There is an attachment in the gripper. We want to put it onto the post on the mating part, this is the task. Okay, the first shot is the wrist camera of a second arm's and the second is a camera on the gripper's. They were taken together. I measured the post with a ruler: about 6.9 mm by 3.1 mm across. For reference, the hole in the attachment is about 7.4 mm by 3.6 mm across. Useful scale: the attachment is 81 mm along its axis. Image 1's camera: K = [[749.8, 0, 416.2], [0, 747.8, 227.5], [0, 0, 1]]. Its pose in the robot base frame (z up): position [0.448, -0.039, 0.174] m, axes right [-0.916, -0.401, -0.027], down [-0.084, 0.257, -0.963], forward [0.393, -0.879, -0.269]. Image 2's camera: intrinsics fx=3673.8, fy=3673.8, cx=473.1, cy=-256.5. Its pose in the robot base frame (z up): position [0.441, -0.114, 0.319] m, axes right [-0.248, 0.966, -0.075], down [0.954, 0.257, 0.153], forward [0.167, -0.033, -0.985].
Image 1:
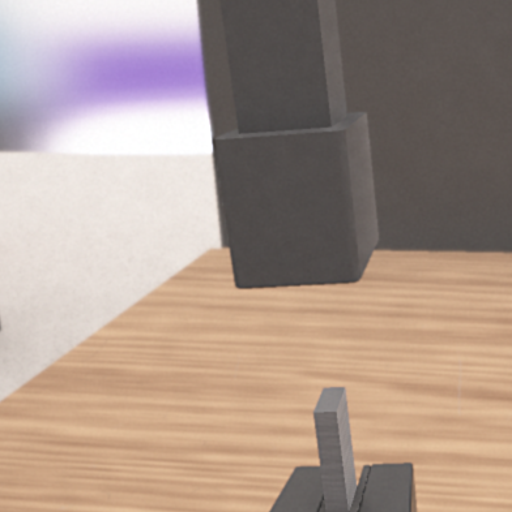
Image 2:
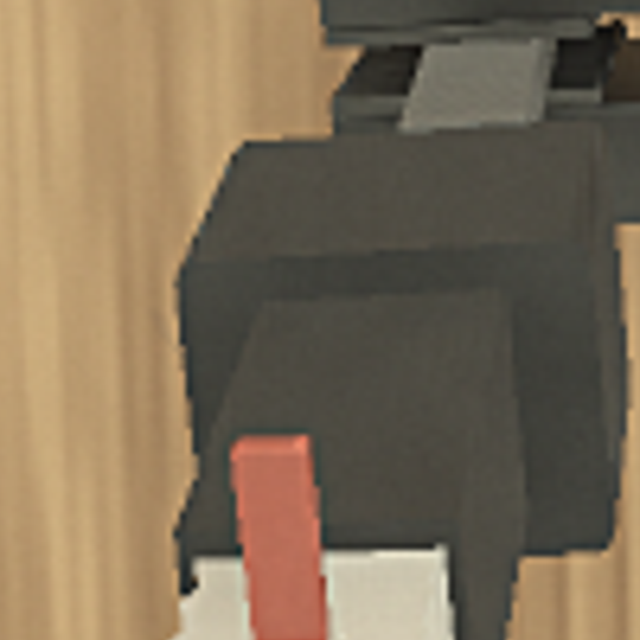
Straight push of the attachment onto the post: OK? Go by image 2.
Yes. It's lined up and straight, so push it straight on.

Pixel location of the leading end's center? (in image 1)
(312, 262)

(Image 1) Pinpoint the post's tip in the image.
(329, 399)

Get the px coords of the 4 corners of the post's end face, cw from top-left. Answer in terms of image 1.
(323, 387), (345, 386), (336, 411), (313, 412)

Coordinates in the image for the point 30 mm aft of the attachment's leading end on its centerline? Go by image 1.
(282, 15)

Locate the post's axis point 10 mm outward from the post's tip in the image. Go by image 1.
(321, 328)

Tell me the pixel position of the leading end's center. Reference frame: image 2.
(431, 272)

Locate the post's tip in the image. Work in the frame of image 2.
(464, 150)

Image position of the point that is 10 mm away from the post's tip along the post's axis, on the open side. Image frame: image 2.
(447, 211)

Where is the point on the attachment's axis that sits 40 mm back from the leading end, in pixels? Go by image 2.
(335, 634)

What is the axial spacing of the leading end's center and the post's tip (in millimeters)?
19.0 mm

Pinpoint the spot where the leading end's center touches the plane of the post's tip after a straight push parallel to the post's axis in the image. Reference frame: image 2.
(464, 150)

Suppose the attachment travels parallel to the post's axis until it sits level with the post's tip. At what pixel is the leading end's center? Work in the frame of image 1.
(329, 399)
